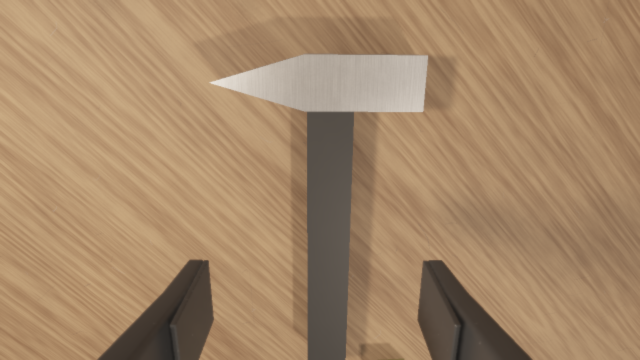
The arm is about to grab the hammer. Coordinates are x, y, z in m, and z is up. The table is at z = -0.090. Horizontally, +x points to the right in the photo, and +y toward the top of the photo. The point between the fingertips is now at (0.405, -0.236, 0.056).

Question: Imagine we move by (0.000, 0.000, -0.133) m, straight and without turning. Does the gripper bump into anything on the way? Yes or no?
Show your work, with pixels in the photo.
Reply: Path of the gripper's tip: (315, 290) to (316, 169)
Height above the table: 0.146 m to 0.013 m
Nothing is in the way.
Answer: No

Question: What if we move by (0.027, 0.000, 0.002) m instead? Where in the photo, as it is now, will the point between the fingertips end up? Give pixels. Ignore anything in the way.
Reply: (402, 294)

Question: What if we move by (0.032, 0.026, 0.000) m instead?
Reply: (422, 213)

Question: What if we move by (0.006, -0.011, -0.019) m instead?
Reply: (333, 286)
